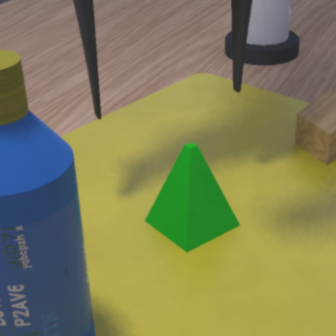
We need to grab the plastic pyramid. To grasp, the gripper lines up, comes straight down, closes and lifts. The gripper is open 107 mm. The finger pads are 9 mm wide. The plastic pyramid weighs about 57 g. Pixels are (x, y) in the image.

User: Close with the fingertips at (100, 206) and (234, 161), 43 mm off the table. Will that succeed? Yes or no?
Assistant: Yes
